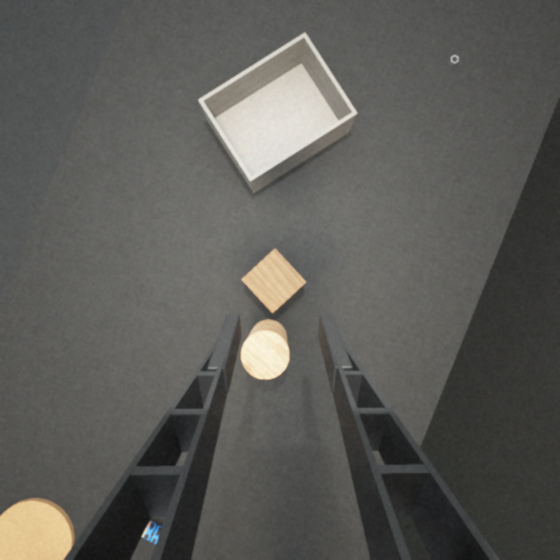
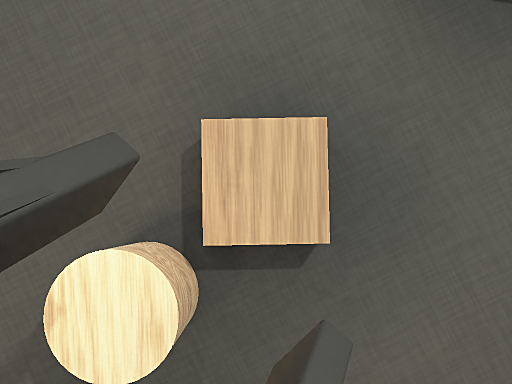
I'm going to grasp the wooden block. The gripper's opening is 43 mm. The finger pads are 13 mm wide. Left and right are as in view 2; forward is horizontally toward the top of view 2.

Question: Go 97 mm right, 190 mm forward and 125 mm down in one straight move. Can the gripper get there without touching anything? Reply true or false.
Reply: true
